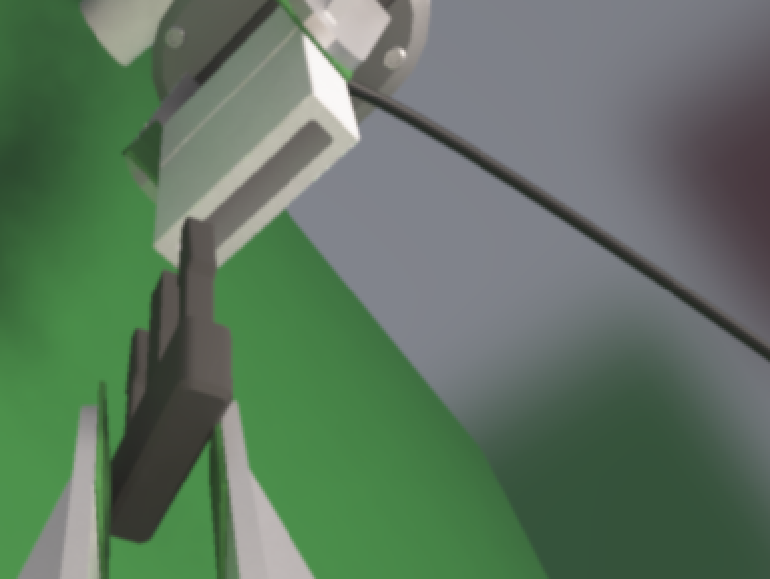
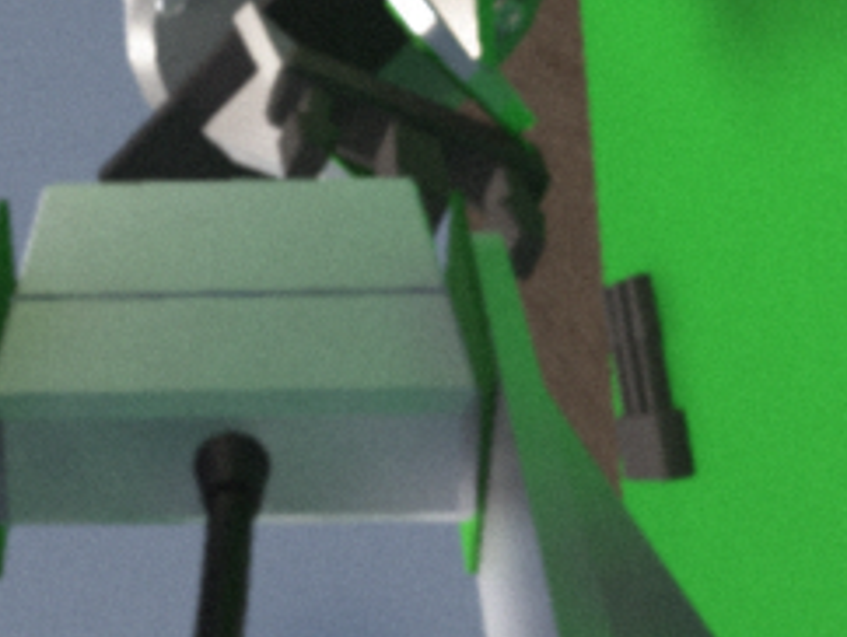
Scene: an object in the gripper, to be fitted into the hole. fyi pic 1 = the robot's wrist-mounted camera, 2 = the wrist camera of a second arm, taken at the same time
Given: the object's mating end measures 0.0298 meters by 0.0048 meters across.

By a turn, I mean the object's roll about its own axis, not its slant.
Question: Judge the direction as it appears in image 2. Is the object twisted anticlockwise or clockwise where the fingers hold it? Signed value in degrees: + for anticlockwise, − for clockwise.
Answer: +22
